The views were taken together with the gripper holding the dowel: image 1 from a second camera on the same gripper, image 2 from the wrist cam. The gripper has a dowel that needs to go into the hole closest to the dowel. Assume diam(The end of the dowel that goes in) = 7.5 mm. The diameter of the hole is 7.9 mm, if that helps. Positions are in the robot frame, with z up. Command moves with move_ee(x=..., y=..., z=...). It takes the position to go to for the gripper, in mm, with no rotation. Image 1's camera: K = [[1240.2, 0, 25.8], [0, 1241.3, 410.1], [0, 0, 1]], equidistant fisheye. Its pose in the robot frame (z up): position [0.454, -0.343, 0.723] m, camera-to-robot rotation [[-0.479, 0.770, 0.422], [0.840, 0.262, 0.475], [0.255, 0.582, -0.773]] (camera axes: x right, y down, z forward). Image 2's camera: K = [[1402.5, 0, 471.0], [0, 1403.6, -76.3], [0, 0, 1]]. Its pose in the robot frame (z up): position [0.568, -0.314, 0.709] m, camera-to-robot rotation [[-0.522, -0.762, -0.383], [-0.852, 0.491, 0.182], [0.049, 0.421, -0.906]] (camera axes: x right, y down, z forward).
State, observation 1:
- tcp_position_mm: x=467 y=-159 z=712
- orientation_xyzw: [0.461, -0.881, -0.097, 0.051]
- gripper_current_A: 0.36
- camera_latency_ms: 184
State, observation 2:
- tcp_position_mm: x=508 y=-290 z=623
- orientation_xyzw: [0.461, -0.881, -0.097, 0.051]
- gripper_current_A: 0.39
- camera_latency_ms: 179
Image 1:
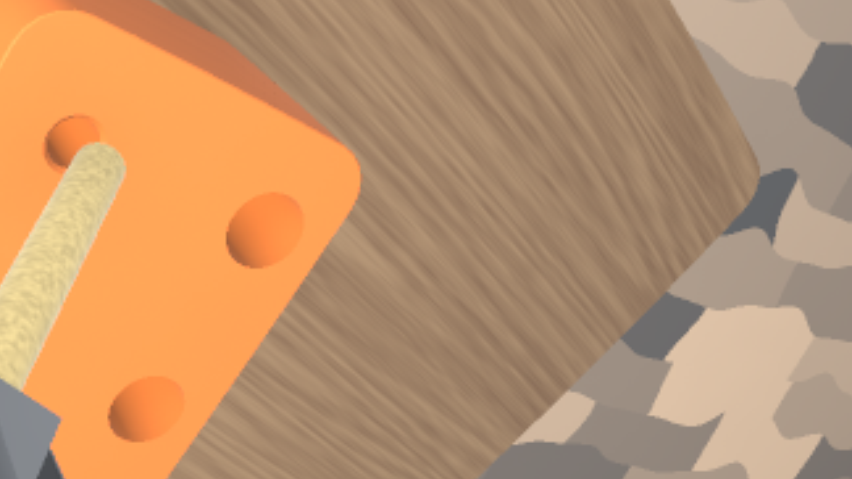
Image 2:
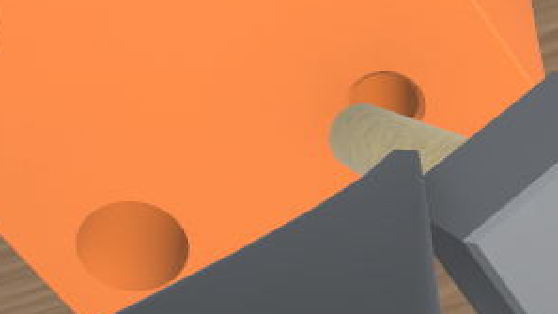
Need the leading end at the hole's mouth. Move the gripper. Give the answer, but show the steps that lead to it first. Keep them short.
Now at x=508 y=-290 z=623
Move by x=0 y=-3 z=-4
x: 508 + 0 = 508
y: -290 - 3 = -293
z: 623 - 4 = 619
So: move_ee(x=508, y=-293, z=619)
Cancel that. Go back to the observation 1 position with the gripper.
move_ee(x=467, y=-159, z=712)
